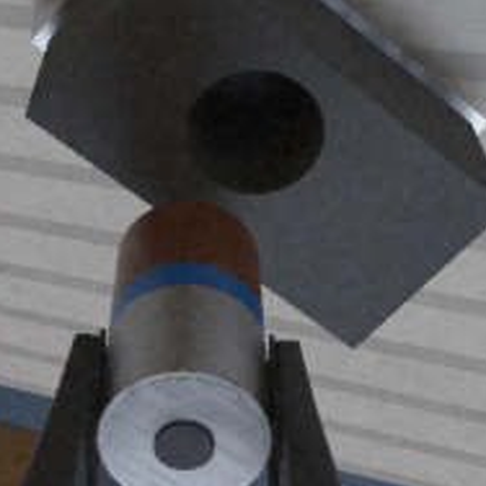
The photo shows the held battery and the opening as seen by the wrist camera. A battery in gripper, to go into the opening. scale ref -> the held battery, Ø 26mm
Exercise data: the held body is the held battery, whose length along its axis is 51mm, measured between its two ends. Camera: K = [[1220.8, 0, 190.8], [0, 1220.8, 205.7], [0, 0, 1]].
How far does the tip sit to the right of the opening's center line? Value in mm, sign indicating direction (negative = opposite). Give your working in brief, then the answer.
Tip at (188, 261), opening at (255, 133)
Gap along the axis ≈ 22.2 mm
Pushed straight in, it lands at (190, 201)
Its miss has a component of 66.3 px to the left
Scale that way ≈ 5.12 px/mm
Offset = 66.3 / 5.12 = 12.9 mm
Answer: -12.9

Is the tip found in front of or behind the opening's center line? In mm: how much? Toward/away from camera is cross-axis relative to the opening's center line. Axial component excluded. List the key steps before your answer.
Tip at (188, 261), opening at (255, 133)
Gap along the axis ≈ 22.2 mm
Pushed straight in, it lands at (190, 201)
Its miss has a component of 66.8 px away from the viewer
Scale that way ≈ 4.53 px/mm
Offset = 66.8 / 4.53 = 14.7 mm
Answer: 14.7 mm behind

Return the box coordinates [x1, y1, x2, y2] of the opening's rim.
[186, 70, 324, 194]

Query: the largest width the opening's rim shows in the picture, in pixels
138

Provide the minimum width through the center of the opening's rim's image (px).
123

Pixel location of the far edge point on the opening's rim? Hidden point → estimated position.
(255, 194)

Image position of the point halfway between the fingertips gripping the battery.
(186, 371)

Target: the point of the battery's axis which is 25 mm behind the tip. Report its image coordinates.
(186, 342)

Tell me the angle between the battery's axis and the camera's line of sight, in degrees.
32

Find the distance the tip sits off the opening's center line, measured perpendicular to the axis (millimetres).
19.6
